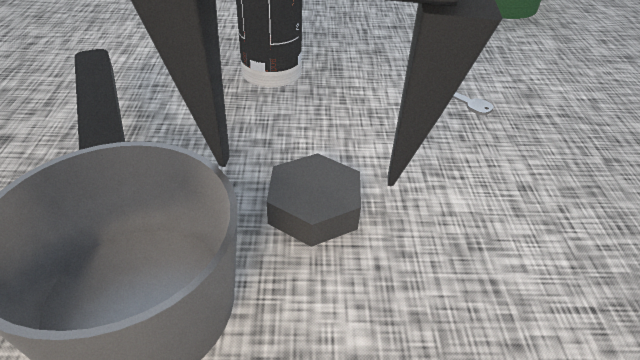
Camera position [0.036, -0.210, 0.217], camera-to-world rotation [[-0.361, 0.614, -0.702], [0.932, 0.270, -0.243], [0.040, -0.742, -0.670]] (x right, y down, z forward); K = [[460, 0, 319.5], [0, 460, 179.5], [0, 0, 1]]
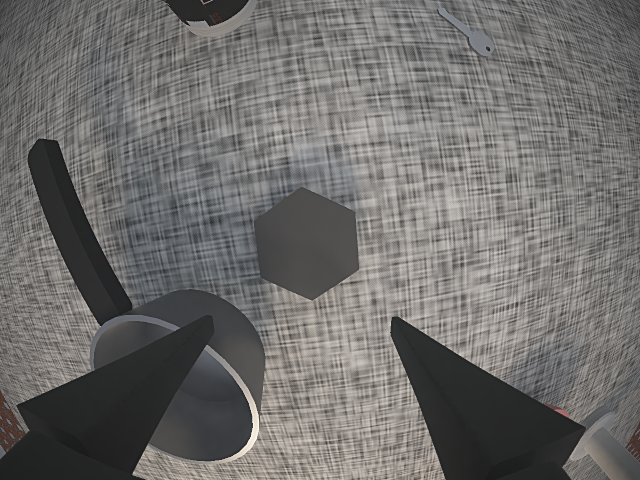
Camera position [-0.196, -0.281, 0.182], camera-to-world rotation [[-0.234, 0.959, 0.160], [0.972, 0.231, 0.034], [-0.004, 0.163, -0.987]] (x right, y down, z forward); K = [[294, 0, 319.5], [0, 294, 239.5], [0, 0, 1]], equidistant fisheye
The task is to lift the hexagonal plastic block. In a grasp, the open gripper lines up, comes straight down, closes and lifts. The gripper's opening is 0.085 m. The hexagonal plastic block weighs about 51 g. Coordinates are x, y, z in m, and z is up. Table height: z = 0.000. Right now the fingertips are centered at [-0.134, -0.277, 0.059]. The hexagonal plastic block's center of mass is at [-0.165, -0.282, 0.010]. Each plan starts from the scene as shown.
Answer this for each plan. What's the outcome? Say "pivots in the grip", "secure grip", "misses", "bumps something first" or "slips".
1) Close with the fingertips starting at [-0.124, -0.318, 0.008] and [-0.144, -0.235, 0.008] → bumps something first
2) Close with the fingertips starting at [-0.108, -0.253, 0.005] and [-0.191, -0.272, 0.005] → bumps something first
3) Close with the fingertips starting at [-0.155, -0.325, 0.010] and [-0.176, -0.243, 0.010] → secure grip
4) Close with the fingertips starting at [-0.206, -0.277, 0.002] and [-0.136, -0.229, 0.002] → slips
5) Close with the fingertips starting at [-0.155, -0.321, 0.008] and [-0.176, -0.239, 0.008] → secure grip
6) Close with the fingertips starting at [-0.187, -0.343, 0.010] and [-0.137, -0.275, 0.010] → bumps something first
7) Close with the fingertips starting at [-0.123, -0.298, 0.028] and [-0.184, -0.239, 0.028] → misses
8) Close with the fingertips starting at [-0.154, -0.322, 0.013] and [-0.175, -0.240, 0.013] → secure grip
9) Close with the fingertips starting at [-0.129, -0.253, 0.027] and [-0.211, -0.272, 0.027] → misses
